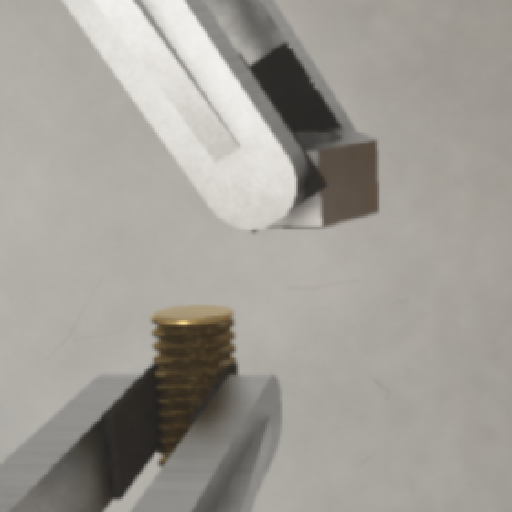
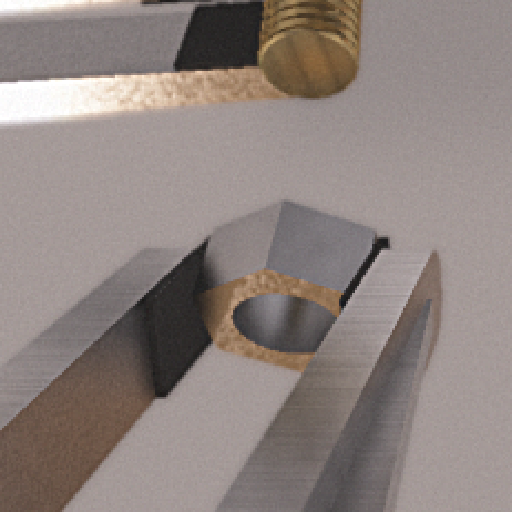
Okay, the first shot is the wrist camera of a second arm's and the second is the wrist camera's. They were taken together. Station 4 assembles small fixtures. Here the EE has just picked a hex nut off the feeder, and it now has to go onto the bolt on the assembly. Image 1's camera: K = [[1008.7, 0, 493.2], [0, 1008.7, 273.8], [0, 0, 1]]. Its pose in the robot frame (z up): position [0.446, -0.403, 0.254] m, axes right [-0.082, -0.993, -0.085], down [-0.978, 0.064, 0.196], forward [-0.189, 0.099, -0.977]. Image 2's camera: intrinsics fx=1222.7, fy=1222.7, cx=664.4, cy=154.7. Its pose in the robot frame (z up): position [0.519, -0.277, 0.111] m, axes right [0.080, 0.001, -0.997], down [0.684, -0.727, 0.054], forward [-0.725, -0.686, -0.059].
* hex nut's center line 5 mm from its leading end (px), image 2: [295, 295]
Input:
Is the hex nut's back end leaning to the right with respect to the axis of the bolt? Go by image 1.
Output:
no
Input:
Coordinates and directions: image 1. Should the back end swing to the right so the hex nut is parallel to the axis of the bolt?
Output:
yes
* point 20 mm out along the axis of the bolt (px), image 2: [295, 222]
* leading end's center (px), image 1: [299, 212]
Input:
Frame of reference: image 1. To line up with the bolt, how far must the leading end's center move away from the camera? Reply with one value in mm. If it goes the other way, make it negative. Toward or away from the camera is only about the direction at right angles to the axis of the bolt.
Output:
7
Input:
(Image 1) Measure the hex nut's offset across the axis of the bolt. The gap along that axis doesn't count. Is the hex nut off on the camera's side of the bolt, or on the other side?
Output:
the camera's side
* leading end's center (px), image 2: [305, 254]
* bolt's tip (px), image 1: [193, 311]
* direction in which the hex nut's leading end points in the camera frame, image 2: [0.01, -0.75, 0.66]
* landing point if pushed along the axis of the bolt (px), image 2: [312, 164]
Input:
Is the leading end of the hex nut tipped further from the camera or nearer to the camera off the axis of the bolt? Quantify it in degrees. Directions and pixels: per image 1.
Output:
further, 7.9°
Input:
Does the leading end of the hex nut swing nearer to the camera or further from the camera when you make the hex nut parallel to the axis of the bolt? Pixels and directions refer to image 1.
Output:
nearer
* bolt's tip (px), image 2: [309, 67]
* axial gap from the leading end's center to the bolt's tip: 12 mm
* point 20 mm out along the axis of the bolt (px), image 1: [185, 144]
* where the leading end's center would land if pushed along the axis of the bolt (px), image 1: [302, 317]
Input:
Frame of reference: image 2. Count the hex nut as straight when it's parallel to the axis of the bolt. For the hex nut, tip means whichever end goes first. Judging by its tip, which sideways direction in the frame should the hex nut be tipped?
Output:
Left
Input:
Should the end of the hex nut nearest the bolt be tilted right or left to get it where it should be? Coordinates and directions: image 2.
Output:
left
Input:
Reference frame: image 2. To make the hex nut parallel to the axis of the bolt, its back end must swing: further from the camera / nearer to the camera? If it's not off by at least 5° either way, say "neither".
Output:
neither
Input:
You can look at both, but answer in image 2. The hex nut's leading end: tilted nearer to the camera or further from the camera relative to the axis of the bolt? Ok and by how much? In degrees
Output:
nearer, 2.9°
